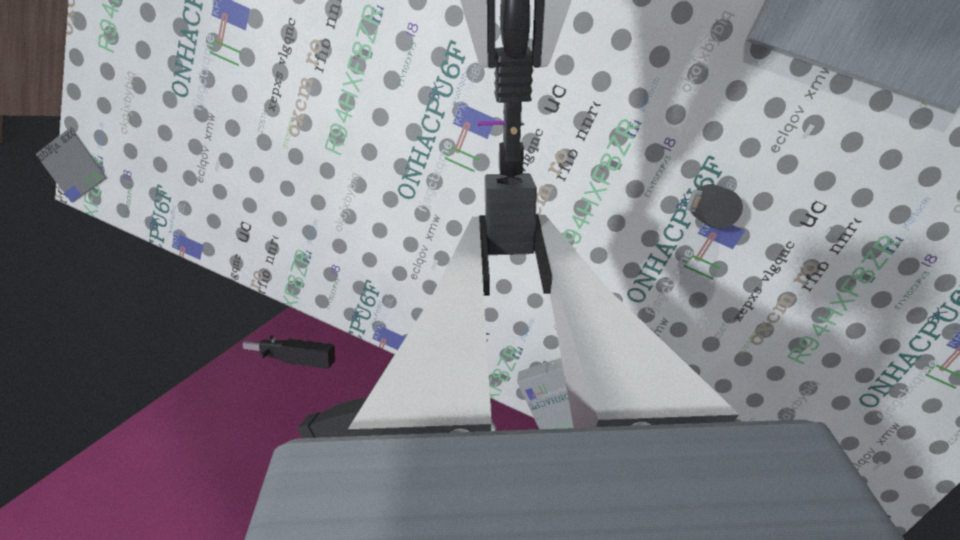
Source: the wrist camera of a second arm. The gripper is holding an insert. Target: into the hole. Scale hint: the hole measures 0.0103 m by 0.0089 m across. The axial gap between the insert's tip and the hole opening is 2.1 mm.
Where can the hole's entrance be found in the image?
(509, 180)
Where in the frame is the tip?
(510, 171)
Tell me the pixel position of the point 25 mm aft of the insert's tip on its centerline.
(512, 98)
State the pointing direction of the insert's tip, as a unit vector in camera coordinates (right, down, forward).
[0.02, 0.78, 0.63]
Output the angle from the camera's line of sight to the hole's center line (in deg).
73
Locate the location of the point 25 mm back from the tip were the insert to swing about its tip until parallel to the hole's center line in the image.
(511, 95)
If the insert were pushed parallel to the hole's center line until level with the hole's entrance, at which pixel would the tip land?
(510, 177)
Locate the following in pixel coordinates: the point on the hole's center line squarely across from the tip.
(509, 174)
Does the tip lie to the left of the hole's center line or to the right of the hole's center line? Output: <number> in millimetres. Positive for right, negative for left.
+0.4
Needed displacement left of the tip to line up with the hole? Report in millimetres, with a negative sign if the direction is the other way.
+0.4
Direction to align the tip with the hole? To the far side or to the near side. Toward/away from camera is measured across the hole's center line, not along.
near side
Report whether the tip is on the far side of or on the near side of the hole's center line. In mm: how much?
4.0 mm to the far side
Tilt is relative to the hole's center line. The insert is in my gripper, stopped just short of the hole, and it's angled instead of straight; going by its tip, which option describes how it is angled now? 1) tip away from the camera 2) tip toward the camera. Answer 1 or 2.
1
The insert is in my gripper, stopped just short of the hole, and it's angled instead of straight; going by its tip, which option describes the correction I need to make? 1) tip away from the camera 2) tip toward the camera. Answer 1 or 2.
2
